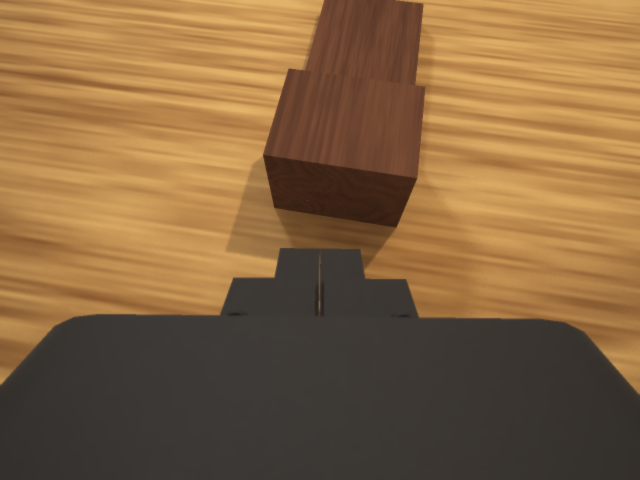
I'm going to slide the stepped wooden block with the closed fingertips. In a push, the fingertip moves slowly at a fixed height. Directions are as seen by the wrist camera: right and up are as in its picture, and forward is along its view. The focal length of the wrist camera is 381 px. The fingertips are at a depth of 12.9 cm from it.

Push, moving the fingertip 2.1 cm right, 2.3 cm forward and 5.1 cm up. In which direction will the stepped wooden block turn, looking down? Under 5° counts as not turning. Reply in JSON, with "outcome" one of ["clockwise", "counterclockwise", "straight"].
{"outcome": "counterclockwise"}

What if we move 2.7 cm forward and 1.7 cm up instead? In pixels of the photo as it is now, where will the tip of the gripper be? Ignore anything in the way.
(319, 220)

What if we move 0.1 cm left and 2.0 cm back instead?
(318, 272)
